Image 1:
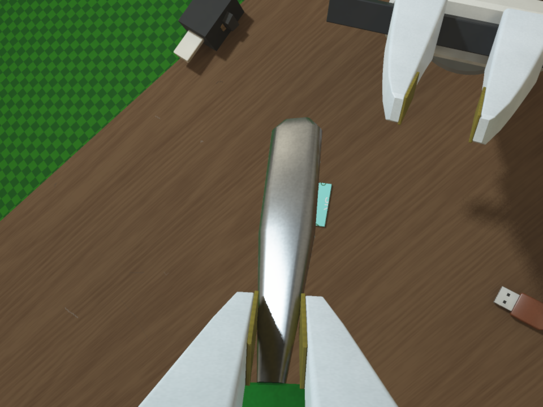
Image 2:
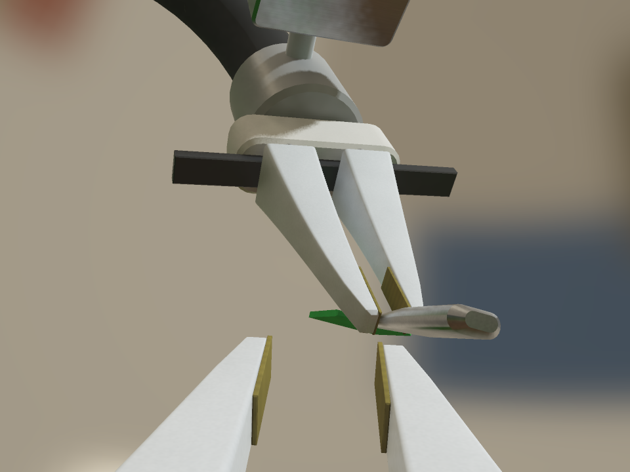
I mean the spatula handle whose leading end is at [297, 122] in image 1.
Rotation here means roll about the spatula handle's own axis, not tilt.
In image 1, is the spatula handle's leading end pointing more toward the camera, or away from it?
Away
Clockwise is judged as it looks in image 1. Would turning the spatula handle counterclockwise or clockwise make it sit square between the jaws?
Clockwise
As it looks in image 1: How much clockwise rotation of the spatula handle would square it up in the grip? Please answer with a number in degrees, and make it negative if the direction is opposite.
15
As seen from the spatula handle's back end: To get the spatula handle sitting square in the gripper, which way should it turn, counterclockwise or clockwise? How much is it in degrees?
Clockwise, 15°
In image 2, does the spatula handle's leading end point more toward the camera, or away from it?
Toward
